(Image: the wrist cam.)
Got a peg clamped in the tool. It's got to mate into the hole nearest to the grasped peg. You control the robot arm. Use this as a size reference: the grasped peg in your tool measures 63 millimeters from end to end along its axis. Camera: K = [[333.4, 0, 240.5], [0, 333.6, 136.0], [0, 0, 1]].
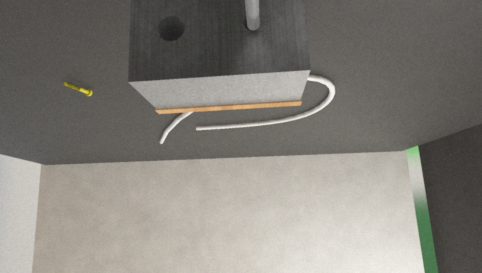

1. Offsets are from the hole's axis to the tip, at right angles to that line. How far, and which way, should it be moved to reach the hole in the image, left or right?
0.6 mm left
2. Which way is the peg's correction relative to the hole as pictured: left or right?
Left
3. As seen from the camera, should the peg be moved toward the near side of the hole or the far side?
far
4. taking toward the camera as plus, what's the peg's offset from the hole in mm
+2.6 mm
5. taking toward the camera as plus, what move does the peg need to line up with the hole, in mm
-2.6 mm
